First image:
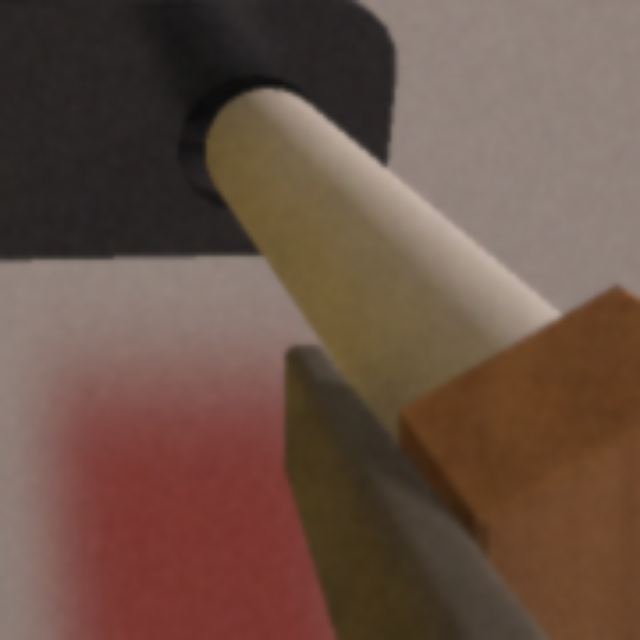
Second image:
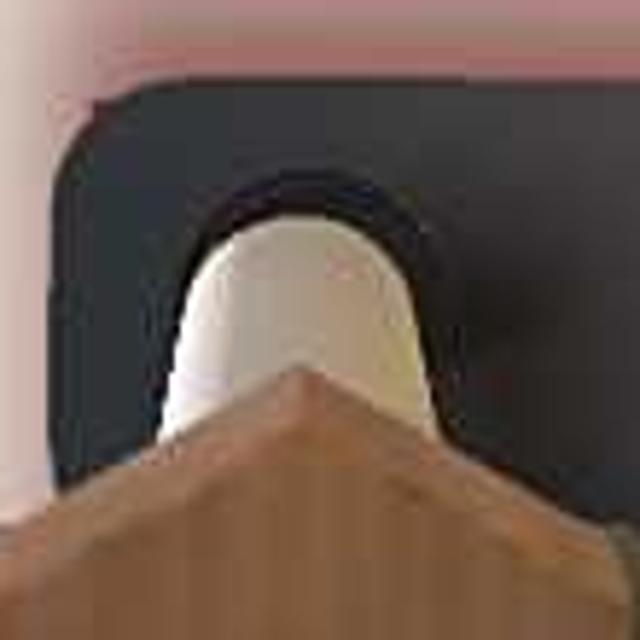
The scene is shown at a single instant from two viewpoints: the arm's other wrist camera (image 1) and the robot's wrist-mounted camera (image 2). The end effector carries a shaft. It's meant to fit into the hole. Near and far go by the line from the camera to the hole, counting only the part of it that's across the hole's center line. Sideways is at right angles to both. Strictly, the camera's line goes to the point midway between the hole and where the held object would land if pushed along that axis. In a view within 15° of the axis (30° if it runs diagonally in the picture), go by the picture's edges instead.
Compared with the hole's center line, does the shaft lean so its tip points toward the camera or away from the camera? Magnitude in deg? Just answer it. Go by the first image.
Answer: away, 12 deg
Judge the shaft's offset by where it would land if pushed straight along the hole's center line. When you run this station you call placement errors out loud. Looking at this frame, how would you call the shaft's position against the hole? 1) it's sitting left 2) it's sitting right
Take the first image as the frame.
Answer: 2
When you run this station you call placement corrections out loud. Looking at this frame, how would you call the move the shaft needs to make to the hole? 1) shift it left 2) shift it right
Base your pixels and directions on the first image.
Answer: 1
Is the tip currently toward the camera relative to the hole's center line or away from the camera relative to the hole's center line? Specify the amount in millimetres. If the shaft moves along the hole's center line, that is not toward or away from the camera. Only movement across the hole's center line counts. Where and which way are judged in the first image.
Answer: toward, 1 mm
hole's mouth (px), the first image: (251, 144)
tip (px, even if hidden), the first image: (264, 148)
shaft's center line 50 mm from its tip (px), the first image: (384, 280)
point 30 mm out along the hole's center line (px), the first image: (319, 254)
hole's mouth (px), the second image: (309, 304)
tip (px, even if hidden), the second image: (298, 325)
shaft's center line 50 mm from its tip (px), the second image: (299, 477)
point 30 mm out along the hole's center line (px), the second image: (287, 300)
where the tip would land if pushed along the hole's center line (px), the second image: (302, 325)
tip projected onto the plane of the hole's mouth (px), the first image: (255, 134)
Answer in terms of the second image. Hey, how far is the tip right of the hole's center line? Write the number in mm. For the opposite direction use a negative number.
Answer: -1
